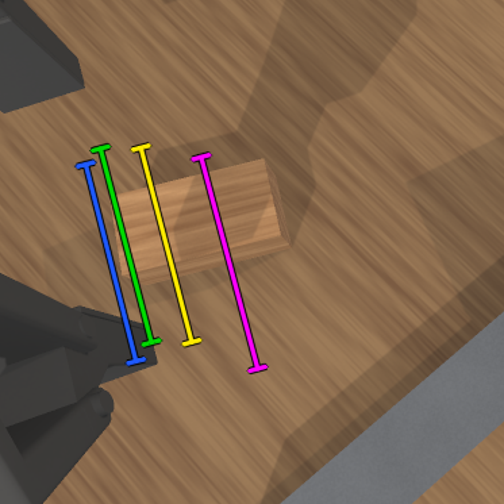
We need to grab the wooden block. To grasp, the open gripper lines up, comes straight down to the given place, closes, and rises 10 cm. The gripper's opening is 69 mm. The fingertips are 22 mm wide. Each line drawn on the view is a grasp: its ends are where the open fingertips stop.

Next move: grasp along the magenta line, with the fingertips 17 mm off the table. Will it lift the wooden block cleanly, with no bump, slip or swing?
No.
